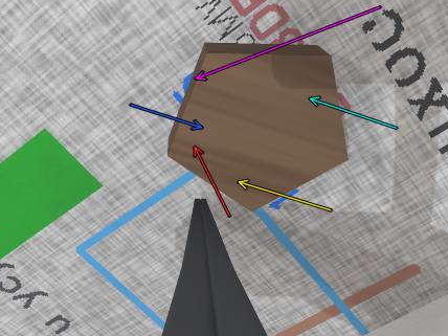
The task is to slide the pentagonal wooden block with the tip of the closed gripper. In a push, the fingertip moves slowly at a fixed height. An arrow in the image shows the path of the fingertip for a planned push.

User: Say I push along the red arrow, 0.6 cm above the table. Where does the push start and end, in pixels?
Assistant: From (229, 216) to (194, 147)

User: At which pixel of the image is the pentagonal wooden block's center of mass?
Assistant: (257, 122)

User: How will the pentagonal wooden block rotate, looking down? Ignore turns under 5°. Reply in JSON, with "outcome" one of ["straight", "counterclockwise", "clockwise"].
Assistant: {"outcome": "clockwise"}
